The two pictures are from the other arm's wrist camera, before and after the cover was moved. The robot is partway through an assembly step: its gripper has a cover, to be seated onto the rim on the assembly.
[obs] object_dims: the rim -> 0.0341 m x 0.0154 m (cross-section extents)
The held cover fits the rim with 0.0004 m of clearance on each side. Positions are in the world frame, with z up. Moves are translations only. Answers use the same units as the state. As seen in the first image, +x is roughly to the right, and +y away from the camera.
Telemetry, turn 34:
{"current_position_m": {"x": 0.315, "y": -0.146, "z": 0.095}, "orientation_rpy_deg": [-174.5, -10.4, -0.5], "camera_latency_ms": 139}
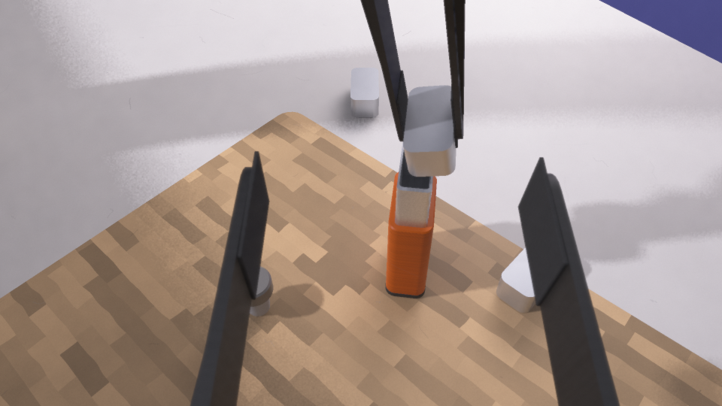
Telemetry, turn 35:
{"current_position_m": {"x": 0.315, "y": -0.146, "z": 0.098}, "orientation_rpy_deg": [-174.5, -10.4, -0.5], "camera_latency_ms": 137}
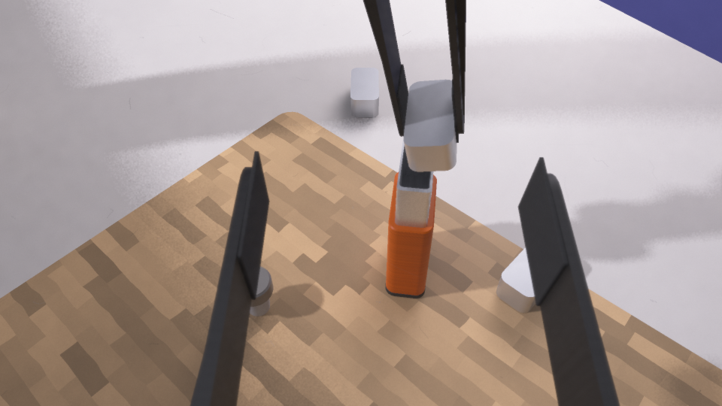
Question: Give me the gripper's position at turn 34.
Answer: {"x": 0.315, "y": -0.146, "z": 0.095}
